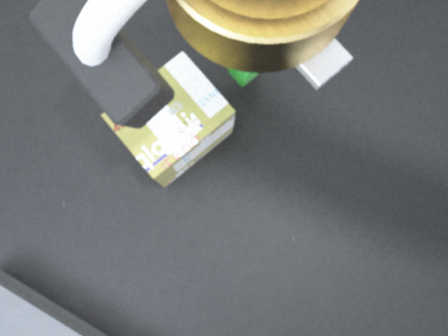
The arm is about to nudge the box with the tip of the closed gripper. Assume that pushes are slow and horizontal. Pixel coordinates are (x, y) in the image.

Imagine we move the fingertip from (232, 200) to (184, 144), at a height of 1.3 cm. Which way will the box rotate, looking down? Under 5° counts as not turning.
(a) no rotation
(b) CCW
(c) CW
a
